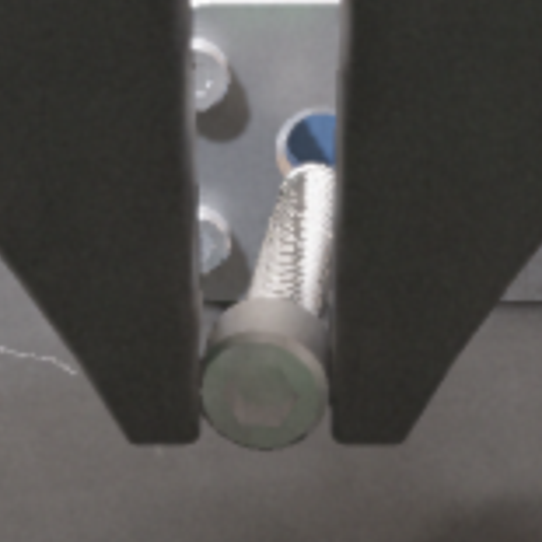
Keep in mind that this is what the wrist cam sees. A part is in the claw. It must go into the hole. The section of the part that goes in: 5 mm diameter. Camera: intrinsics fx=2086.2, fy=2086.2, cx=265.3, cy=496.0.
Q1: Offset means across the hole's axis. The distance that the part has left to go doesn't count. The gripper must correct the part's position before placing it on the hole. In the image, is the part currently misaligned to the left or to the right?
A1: To the left

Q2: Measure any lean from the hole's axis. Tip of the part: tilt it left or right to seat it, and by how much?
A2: Left by 7°

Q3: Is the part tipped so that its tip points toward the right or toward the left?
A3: Its tip points toward the right.

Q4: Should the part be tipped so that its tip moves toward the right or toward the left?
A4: Its tip should move toward the left.
